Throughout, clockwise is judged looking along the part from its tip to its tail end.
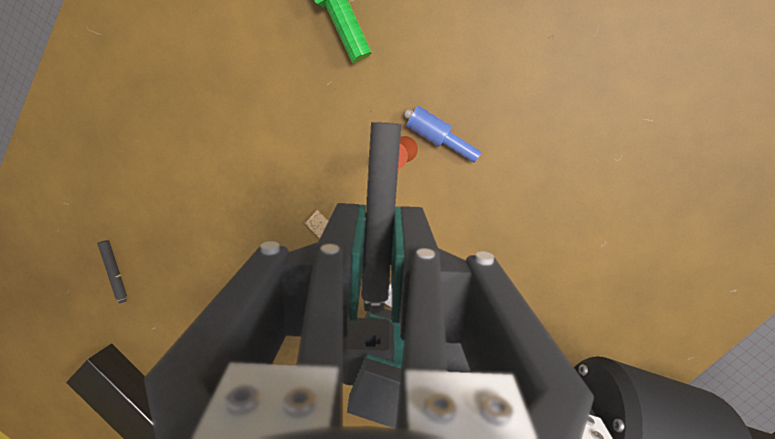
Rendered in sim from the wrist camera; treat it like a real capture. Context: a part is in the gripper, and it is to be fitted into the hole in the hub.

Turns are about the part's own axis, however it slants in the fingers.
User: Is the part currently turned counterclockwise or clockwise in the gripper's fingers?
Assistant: Clockwise

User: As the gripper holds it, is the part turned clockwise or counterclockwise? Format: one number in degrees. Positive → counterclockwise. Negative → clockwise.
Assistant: -10
